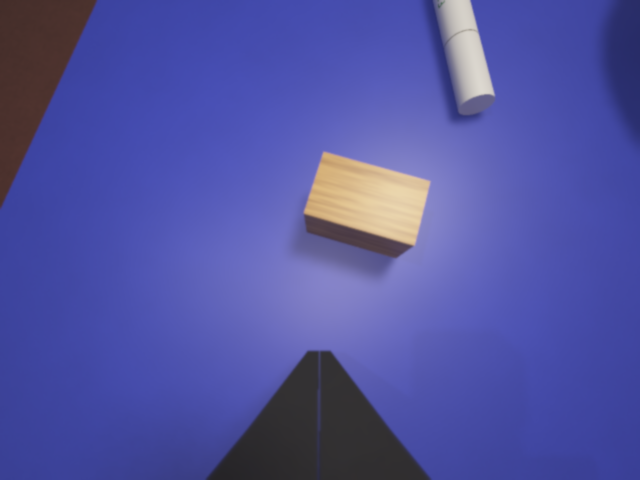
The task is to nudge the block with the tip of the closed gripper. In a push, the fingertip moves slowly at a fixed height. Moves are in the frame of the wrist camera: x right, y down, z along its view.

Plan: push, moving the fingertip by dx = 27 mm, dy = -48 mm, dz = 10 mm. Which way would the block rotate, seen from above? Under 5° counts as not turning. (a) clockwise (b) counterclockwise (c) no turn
b
